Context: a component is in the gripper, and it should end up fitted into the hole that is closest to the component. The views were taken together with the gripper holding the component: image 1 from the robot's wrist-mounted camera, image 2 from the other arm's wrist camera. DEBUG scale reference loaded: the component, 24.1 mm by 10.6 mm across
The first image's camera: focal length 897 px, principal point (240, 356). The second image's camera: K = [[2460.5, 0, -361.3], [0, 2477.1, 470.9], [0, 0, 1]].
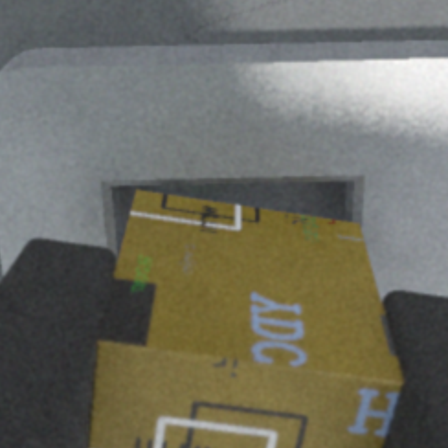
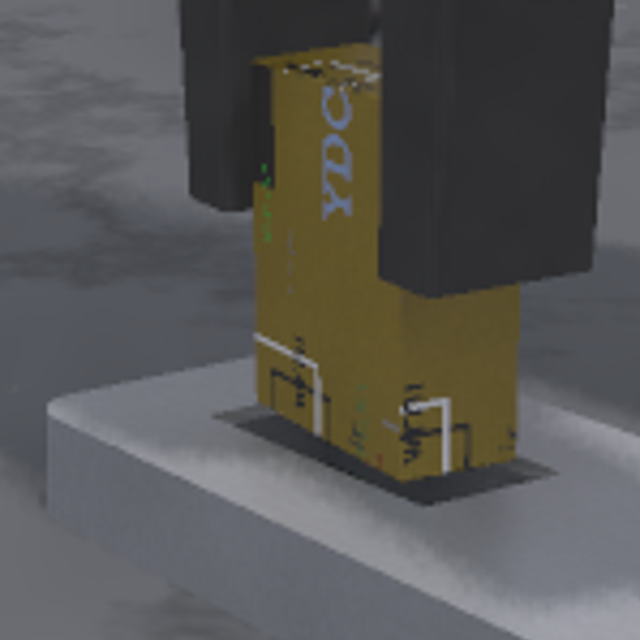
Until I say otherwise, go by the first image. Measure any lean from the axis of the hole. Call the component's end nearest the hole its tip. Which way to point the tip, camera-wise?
Away from the camera.
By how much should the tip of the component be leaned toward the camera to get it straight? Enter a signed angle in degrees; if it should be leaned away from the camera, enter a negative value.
-2.3°
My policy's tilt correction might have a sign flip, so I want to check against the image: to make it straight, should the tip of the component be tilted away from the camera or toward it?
The tip should be tilted away from the camera.
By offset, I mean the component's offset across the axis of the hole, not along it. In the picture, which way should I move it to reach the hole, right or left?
left
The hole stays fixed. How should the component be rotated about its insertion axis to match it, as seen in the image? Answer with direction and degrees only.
counterclockwise 10.0 degrees
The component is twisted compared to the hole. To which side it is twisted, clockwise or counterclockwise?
Clockwise
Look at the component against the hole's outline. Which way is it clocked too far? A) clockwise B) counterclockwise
A
